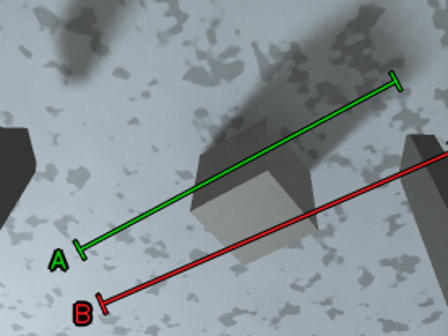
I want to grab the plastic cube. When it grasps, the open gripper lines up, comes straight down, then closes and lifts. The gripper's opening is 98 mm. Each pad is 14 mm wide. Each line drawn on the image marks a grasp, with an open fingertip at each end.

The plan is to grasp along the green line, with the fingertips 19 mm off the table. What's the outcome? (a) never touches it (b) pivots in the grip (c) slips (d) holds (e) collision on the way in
d
